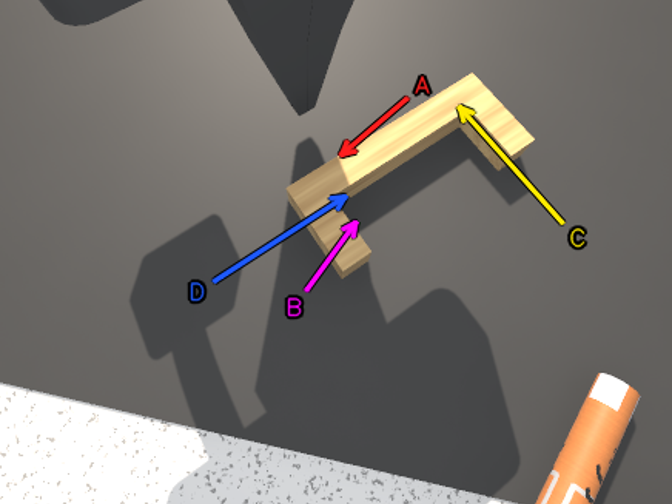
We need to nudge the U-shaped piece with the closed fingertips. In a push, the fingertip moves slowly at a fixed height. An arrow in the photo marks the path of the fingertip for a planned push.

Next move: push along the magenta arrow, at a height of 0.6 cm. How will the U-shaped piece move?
It slides along with almost no turn.
